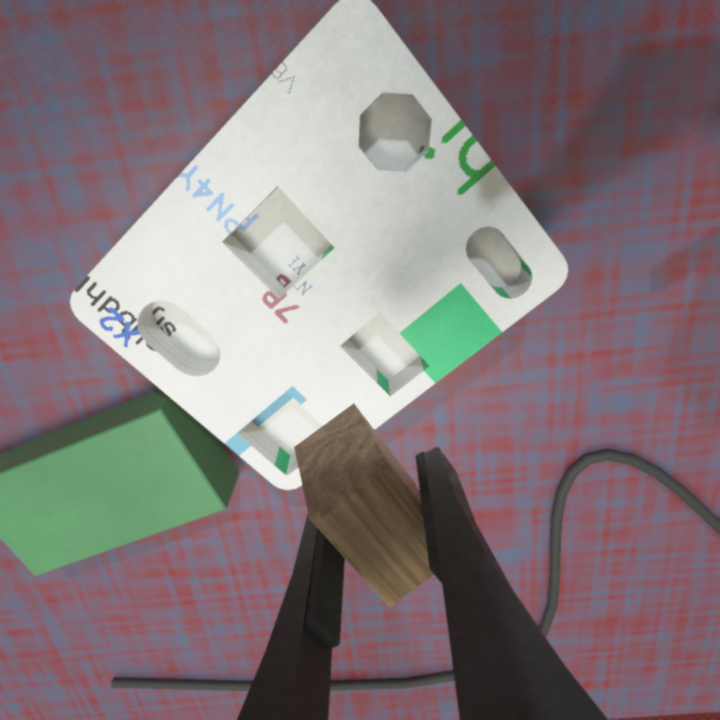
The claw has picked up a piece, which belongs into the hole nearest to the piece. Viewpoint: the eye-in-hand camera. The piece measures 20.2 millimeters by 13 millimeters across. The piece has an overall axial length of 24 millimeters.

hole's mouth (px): (385, 356)
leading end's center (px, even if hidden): (355, 462)
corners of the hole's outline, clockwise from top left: (339, 345), (379, 312), (429, 366), (390, 397)
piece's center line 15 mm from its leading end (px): (374, 506)
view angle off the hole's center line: 24°
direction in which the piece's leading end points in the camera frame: [-0.21, -0.27, 0.94]
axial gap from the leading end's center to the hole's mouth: 62 mm
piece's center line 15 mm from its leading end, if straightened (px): (353, 518)
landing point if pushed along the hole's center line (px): (358, 337)
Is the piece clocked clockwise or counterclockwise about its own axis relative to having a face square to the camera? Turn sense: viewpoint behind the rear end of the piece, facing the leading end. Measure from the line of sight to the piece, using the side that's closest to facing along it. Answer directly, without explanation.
counterclockwise
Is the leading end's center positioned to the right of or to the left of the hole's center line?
left
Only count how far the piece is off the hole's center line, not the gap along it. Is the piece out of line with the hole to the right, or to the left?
left
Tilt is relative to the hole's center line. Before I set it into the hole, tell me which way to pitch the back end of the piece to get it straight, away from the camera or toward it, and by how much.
Away from the camera by 7°
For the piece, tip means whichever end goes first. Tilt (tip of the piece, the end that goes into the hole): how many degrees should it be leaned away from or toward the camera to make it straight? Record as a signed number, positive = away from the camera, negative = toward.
-7°
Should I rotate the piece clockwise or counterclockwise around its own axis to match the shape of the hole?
counterclockwise
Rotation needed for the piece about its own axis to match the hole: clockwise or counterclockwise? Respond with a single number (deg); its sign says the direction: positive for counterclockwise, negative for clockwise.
8
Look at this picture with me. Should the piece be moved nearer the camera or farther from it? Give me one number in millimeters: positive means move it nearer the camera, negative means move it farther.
-6 mm
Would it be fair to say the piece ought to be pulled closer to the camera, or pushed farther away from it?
pushed
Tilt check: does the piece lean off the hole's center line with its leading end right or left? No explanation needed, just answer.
left
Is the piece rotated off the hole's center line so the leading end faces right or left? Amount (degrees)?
13° left
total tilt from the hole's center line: 15°
